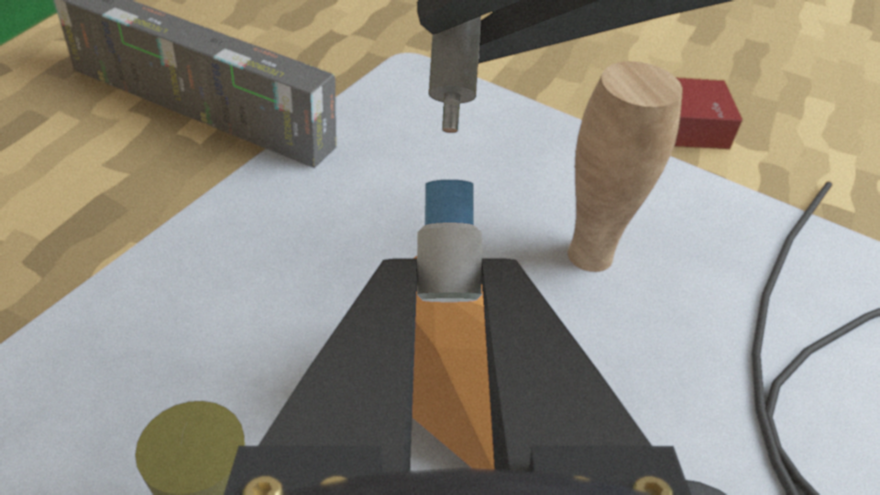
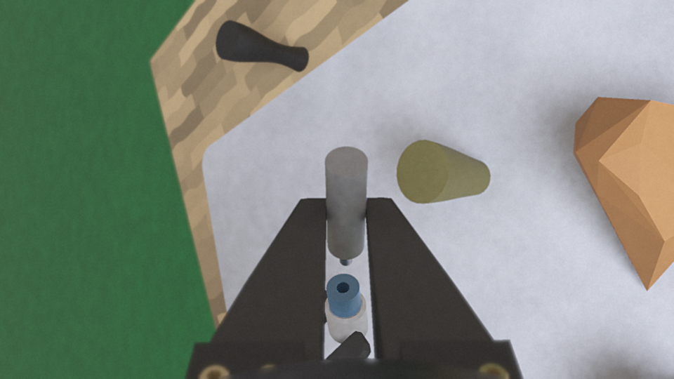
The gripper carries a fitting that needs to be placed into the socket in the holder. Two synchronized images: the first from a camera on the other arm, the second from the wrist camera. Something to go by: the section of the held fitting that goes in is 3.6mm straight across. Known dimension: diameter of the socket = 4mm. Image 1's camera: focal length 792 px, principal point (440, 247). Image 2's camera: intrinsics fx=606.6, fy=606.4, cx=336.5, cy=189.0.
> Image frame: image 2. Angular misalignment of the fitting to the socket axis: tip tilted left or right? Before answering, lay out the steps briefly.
Tip at (345, 261)
30 mm back along its center line: (346, 192)
If it were straight, that would be at (336, 190)
The difference has a component of 9.0 px right
At about 3.93 px/mm, that's 9.0 / 3.93 = 2.3 mm
Its rear end leans asin(2.3 / 30) = 4° that way, so its tip points left
=> left
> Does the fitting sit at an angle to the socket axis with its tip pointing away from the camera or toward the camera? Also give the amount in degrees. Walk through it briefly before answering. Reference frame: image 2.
If it were straight, the fitting would be seen about 37° from end-on
It's seen about 35° from end-on
Its rear end leans 37 - 35 = 2° toward the camera, so its tip points away from the camera
=> away, 2°
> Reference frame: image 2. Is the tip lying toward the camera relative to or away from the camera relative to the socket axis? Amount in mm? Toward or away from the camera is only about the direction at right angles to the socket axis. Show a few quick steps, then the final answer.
Image 2: tip at (345, 261), socket at (342, 287)
Image 1: tip at (450, 130), socket at (449, 184)
Let g be the gap along the axis, d the offset away from image 2's camera, and s the offset to the right in image 2
s ≈ 1.9 mm
In image 2 it looks 7.3 mm out along the axis: 0.57 g + 0.82 d - 0.01 s = 7.3
In image 1 it looks 11.3 mm out along the axis: 0.98 g - 0.08 d - 0.19 s = 11.3
Solving: g = 11.9 mm, d = 0.6 mm
=> away, 0.6 mm
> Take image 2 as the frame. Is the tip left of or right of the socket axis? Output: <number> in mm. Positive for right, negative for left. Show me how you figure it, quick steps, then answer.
Tip at (345, 261), socket at (342, 287)
Gap along the axis ≈ 12.0 mm
Pushed straight in, it lands at (348, 284)
Its miss has a component of 6.2 px right
Scale that way ≈ 3.29 px/mm
Offset = 6.2 / 3.29 = 1.9 mm
=> 1.9
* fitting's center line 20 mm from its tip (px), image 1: (455, 42)
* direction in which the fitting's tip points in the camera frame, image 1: [-0.06, 0.98, -0.19]
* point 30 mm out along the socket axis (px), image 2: (334, 223)
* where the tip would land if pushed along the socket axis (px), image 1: (450, 186)
